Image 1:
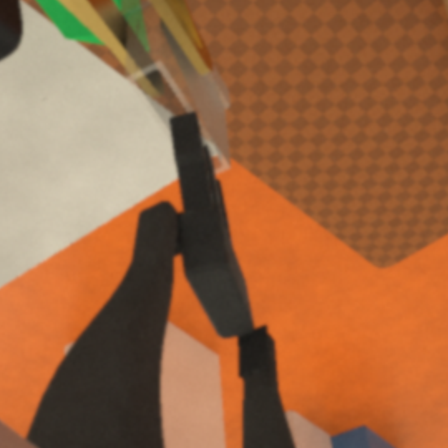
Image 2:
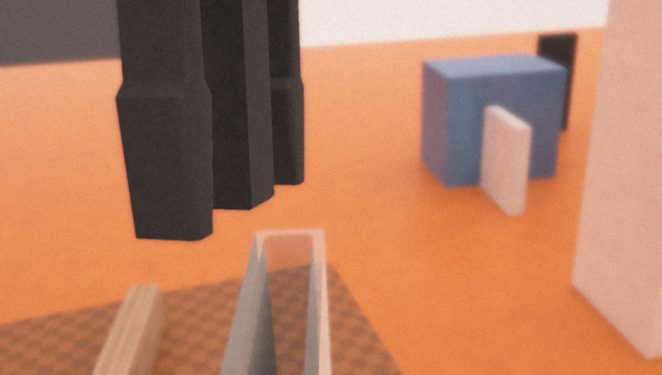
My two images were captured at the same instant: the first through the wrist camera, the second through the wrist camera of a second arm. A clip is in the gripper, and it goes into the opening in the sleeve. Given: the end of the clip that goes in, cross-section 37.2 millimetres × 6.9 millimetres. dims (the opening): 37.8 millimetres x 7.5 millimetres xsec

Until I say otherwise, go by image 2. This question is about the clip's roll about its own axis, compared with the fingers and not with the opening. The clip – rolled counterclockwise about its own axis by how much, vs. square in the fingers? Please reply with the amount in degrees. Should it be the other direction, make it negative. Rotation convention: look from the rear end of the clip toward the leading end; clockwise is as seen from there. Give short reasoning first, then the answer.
Across its leading end, its midline runs from (210, 203) to (264, 205)
Square in the fingers, that would run from (207, 205) to (265, 203)
So it's rolled about 17° clockwise
=> -17
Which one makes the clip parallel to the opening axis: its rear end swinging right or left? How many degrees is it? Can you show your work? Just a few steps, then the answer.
Leading end at (236, 204)
20 mm back along its center line: (227, 31)
If it were straight, that would be at (217, 33)
The difference has a component of 9.2 px right
At about 9.23 px/mm, that's 9.2 / 9.23 = 1.0 mm
Its rear end leans asin(1.0 / 20) = 3° that way, so its leading end points left
=> 3° left
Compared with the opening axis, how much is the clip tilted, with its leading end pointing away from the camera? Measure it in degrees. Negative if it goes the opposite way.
-13
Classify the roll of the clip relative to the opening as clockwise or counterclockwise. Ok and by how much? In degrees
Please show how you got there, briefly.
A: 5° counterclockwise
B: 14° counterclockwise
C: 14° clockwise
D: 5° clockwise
Across its leading end, its midline runs from (210, 203) to (264, 205)
Matched to the opening, that would run from (208, 204) to (265, 203)
So it's rolled about 14° clockwise
=> C
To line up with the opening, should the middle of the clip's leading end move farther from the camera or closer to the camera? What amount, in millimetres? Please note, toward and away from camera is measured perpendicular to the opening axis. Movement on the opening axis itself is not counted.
1.3 mm closer
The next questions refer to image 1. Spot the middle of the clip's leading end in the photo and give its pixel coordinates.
(197, 154)
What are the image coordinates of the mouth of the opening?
(181, 126)
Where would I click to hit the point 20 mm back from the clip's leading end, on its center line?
(208, 218)
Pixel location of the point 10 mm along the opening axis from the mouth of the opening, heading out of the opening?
(182, 149)
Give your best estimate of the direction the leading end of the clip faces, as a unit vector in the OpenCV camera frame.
[-0.15, -0.88, 0.45]
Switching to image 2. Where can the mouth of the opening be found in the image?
(278, 304)
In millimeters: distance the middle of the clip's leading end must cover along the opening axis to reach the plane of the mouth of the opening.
13.9 mm
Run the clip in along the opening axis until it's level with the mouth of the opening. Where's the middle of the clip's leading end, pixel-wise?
(247, 302)
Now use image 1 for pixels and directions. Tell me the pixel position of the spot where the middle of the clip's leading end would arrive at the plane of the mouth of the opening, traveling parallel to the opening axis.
(195, 121)
